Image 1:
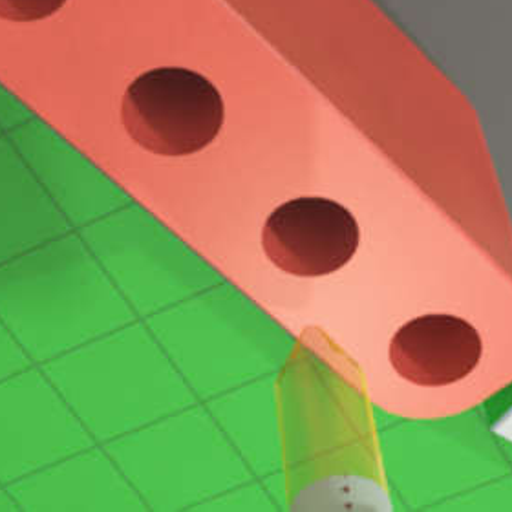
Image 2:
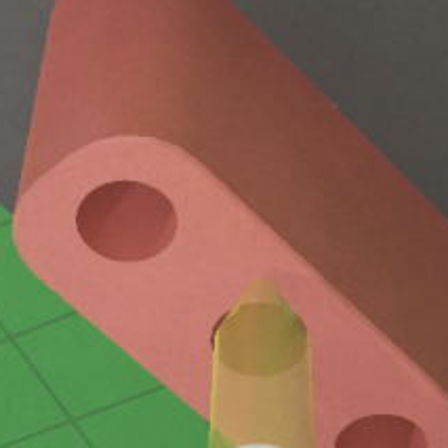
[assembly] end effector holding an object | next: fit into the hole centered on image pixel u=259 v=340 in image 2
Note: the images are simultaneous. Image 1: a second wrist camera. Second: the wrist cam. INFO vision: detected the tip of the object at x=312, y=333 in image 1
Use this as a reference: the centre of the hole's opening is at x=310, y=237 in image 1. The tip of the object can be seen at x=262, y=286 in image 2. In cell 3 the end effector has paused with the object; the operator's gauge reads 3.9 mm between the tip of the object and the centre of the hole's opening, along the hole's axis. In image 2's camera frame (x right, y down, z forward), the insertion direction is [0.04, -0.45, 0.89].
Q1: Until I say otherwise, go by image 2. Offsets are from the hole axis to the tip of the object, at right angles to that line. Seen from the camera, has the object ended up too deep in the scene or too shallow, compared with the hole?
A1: Too shallow
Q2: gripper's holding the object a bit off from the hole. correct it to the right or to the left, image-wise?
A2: to the left
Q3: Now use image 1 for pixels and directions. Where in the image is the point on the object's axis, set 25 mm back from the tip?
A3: x=334, y=478
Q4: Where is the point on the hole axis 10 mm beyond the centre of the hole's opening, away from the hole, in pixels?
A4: x=314, y=286
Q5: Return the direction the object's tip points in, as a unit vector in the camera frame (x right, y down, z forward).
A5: [-0.06, -0.43, 0.90]
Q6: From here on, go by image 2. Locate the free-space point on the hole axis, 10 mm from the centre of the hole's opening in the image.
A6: x=263, y=397
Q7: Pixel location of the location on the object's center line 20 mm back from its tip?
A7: x=261, y=409
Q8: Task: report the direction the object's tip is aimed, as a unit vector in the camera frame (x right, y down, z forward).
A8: [0.09, -0.46, 0.88]
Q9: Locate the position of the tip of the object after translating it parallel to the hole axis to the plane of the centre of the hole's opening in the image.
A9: x=261, y=265
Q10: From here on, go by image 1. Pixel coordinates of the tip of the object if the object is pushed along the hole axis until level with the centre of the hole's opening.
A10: x=310, y=313
